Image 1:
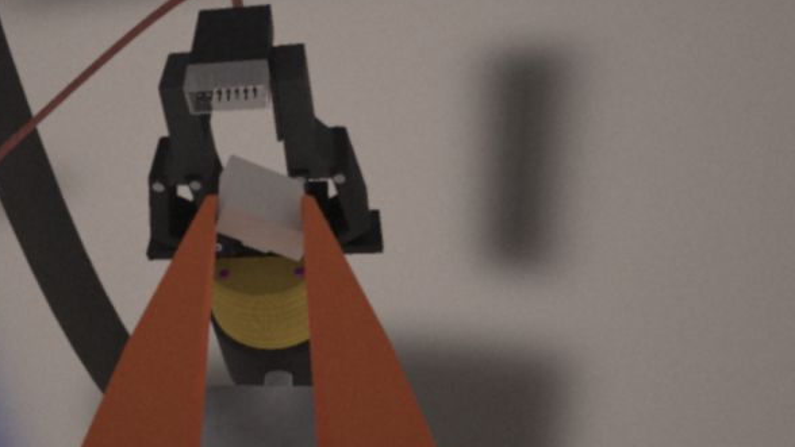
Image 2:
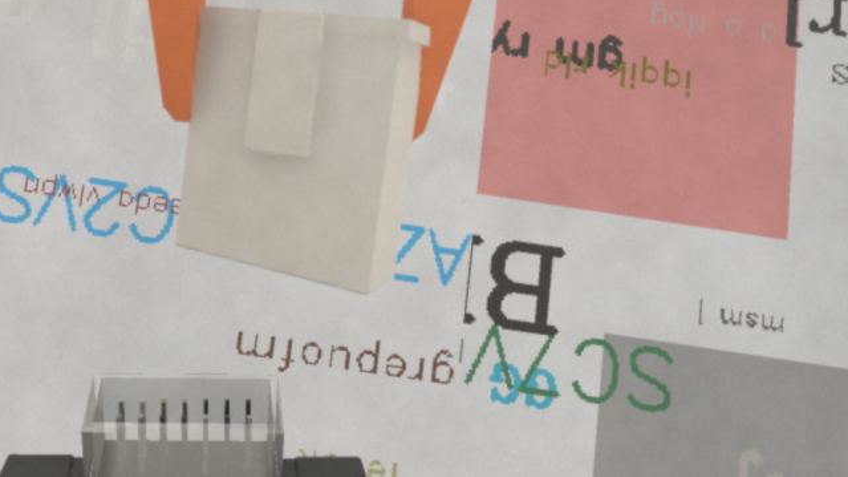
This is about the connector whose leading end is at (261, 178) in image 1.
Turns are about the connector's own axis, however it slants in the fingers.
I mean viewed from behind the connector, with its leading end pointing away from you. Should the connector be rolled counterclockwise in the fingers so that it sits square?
yes

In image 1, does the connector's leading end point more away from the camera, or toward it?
away
